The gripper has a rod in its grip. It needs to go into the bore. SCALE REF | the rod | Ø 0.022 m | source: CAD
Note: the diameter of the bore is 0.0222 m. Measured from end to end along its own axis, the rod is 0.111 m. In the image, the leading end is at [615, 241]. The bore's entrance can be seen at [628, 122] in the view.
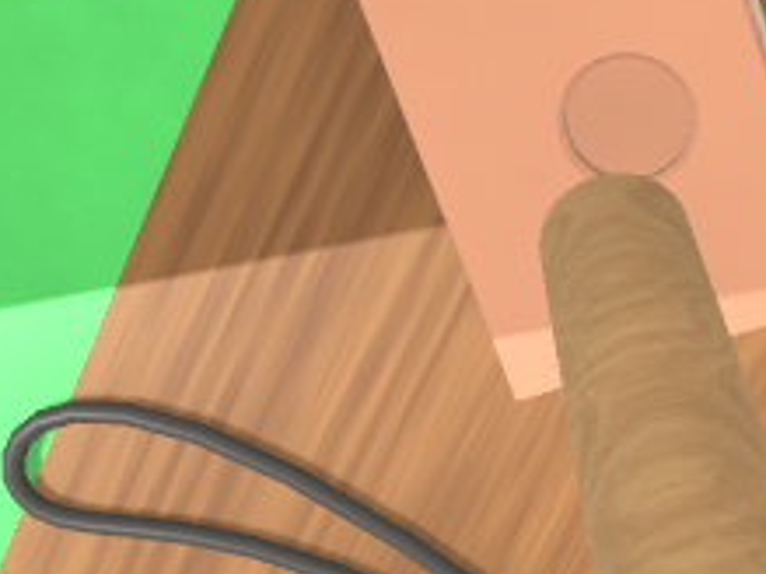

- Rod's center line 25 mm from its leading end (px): [639, 333]
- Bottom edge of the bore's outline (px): [628, 184]
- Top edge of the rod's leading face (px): [616, 173]
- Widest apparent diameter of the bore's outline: 128 px
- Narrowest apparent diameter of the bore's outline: 124 px
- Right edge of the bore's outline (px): [691, 122]
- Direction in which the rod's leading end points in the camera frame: [-0.16, -0.47, 0.87]
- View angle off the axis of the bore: 13°
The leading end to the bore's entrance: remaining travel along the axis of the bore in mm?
Unclear from nearly end-on: about 32 to 59 mm. A look from the side would settle it.
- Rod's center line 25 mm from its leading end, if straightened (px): [604, 300]
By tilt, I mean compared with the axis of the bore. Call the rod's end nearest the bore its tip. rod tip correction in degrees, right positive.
10
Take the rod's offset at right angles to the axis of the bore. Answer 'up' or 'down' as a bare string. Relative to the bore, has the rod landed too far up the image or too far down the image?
down
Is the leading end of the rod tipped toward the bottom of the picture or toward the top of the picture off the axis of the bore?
Up
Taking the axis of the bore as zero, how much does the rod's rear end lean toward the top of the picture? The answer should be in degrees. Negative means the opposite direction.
-11
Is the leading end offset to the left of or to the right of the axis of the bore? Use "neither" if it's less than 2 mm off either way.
neither
